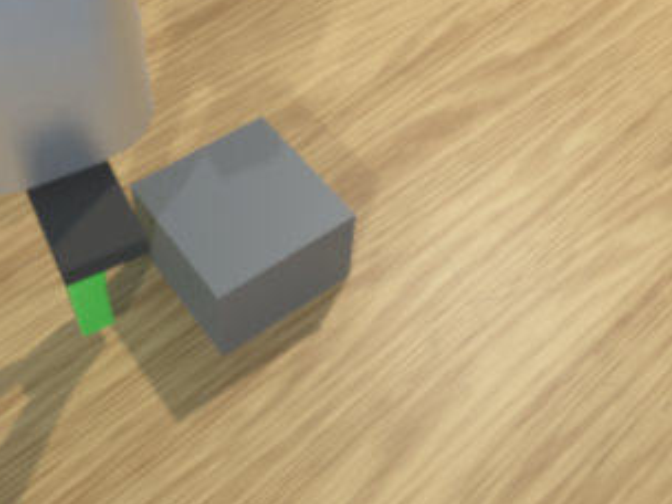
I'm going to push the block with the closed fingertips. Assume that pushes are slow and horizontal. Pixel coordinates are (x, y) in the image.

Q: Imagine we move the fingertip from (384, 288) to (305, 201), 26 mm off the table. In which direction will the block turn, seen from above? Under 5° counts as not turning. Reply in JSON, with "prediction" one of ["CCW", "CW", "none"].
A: {"prediction": "CCW"}
